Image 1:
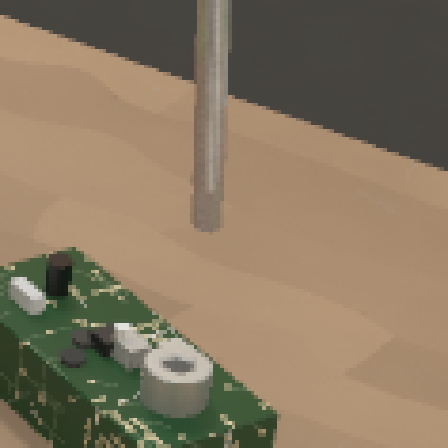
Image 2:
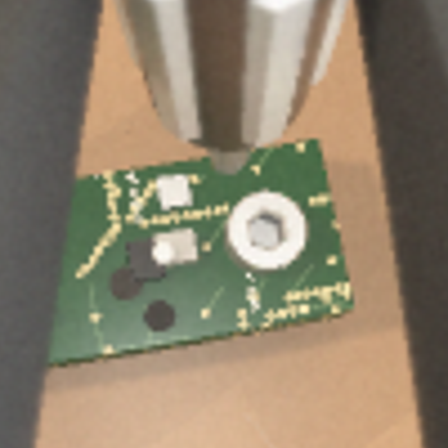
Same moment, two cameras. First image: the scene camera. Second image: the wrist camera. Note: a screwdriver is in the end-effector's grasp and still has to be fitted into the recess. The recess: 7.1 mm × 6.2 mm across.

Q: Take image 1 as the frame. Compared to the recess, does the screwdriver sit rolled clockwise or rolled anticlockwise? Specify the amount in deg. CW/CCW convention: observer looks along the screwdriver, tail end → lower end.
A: Can't tell exactly from this view: somewhere between 12 degrees clockwise and 17 degrees anticlockwise. I'd look again from closer, or from another side.
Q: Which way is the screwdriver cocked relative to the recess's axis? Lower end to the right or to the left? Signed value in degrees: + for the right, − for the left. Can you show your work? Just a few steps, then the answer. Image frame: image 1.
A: Lower end at (206, 226)
30 mm back along its center line: (210, 100)
If it were straight, that would be at (224, 105)
The difference has a component of 14.1 px to the left
At about 4.73 px/mm, that's 14.1 / 4.73 = 3.0 mm
Its tail end leans asin(3.0 / 30) = 6° that way, so its lower end points to the right
=> 6
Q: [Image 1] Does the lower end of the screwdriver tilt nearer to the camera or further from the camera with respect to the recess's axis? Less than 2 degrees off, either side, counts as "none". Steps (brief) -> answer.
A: If it were straight, the screwdriver would be seen about 60° from end-on
It's seen about 64° from end-on
Its tail end leans 64 - 60 = 4° further from the camera, so its lower end points nearer to the camera
=> nearer
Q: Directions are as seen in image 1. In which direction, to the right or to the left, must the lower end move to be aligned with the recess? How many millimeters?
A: 2.0 mm left
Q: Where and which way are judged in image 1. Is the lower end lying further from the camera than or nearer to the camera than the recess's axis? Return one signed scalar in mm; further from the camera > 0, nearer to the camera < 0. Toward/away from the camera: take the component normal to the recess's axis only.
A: 13.2
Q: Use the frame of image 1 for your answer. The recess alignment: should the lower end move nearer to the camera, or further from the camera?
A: nearer
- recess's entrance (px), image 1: (178, 363)
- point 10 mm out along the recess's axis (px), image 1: (183, 325)
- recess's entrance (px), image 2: (267, 229)
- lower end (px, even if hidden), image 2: (228, 156)
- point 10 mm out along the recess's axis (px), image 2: (275, 221)
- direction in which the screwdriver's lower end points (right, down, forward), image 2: [0.00, 0.33, 0.95]
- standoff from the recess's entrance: 27.8 mm
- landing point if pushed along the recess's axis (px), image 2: (212, 186)
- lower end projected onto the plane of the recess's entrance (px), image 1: (191, 333)
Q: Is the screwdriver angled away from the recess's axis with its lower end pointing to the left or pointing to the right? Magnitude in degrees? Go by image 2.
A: 6 degrees right
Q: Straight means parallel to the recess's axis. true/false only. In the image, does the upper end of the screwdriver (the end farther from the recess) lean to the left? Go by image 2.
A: true
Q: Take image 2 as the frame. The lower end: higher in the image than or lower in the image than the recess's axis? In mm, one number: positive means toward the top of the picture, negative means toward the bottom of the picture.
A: 8.3
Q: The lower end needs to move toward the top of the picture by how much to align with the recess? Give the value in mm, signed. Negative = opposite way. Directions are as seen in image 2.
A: -8.3
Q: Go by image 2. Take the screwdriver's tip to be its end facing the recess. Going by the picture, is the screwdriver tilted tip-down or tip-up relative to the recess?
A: tip-up
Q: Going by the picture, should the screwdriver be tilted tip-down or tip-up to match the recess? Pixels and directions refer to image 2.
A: tip-down
